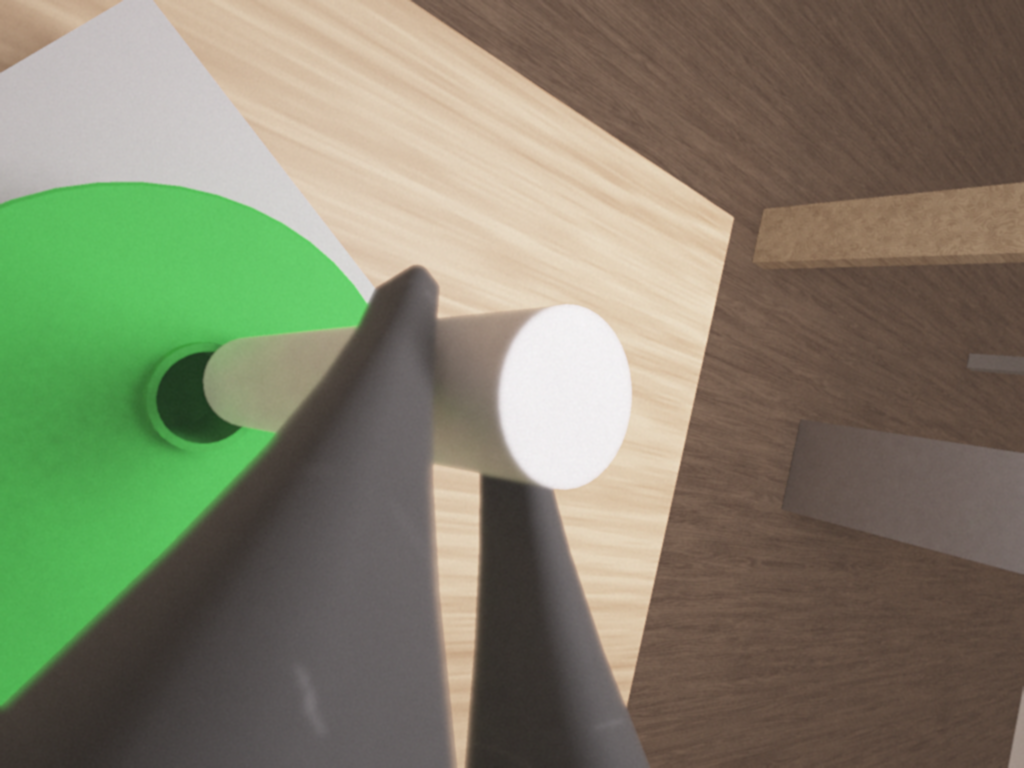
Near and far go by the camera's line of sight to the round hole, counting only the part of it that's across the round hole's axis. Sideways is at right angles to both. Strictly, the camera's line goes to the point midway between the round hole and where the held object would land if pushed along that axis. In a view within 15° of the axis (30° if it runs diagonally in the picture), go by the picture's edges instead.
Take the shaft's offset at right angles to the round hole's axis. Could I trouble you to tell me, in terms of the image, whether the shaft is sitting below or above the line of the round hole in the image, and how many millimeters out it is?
Above, 7 mm
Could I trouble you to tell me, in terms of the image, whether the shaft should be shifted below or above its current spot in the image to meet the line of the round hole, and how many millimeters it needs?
Below, 7 mm
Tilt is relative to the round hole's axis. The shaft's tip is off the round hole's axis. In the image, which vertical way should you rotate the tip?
Up
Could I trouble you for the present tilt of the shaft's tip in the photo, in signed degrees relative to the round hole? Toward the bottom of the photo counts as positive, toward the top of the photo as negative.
+5°
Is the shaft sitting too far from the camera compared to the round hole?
Yes
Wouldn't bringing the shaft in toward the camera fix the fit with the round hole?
Yes
